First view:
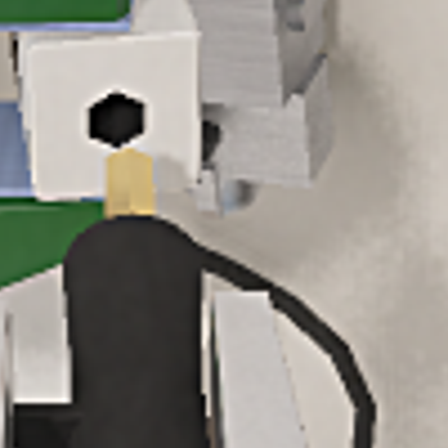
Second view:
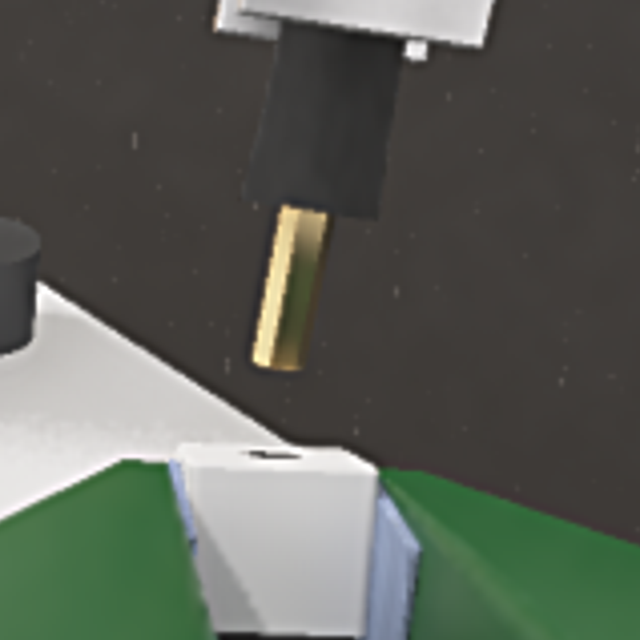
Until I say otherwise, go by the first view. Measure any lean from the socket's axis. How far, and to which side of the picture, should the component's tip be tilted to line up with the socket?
7.1° to the left
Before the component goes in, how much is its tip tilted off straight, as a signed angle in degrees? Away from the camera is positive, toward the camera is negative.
-5.1°
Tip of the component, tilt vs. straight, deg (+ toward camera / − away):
5.1°
